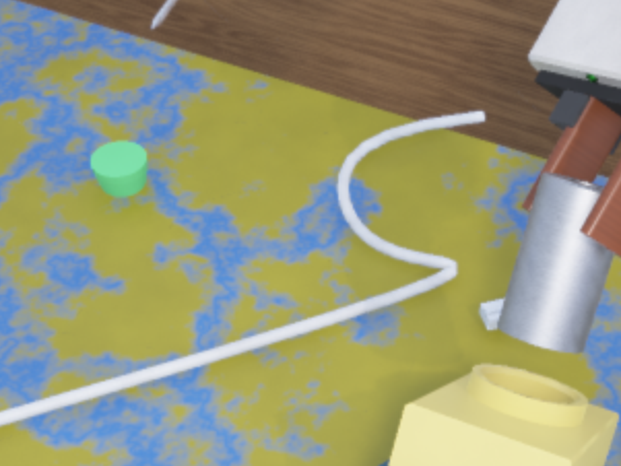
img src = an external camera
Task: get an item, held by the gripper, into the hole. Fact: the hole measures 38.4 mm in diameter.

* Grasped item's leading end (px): [540, 337]
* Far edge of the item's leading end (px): [542, 330]
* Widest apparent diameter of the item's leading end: 90 px
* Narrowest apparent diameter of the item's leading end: 16 px
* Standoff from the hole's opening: 20.8 mm
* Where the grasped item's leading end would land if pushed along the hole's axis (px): [525, 387]
